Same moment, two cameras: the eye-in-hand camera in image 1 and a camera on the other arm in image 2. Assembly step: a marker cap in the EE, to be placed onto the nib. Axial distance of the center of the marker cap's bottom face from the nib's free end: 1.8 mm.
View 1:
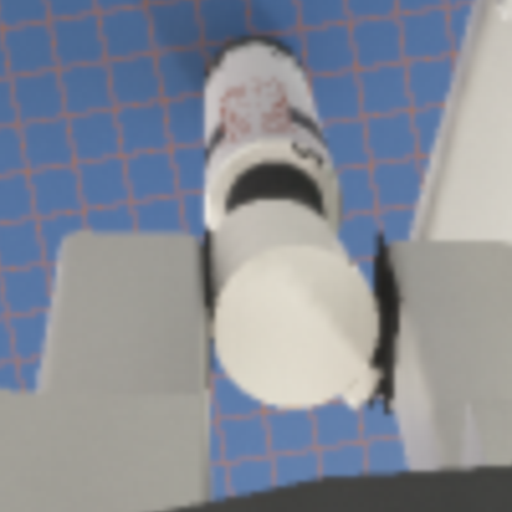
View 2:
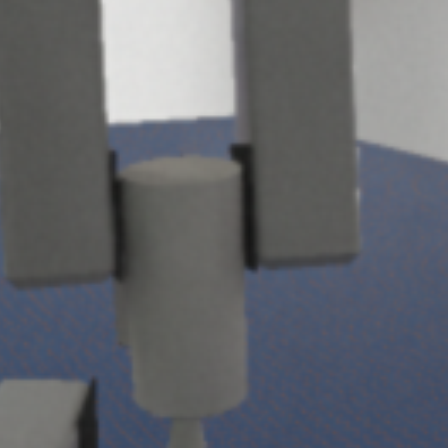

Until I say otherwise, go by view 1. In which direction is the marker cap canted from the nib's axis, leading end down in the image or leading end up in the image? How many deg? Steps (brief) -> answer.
Leading end at [272, 267]
30 mm back along its center line: [296, 326]
If it were straight, that would be at [283, 355]
The difference has a component of 27.9 px up in the image
At about 10.65 px/mm, that's 27.9 / 10.65 = 2.6 mm
Its back end leans asin(2.6 / 30) = 5° that way, so its leading end points down in the image
Answer: 5° down
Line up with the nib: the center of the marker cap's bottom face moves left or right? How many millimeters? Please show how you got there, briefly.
Leading end at [272, 267], nib at [281, 251]
Gap along the axis ≈ 1.8 mm
Pushed straight on, it lands at [271, 263]
Its miss has a component of 9.4 px left
Scale that way ≈ 9.39 px/mm
Offset = 9.4 / 9.39 = 1.0 mm
Answer: 1.0 mm right
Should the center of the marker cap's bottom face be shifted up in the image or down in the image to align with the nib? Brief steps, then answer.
Leading end at [272, 267], nib at [281, 251]
Gap along the axis ≈ 1.8 mm
Pushed straight on, it lands at [271, 263]
Its miss has a component of 12.1 px down in the image
Scale that way ≈ 9.08 px/mm
Offset = 12.1 / 9.08 = 1.3 mm
Answer: Up
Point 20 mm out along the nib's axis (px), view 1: [289, 303]
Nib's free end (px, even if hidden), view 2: [185, 413]
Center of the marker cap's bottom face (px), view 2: [190, 395]
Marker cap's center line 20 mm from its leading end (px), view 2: [184, 248]
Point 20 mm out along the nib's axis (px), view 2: [181, 262]
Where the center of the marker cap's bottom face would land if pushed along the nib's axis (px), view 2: [191, 409]
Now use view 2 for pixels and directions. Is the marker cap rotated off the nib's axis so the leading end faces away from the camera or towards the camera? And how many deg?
5° away
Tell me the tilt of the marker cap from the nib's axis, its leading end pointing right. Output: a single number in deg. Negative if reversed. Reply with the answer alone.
1
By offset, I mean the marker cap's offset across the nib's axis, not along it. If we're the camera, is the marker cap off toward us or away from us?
away from us
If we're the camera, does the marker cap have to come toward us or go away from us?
toward us
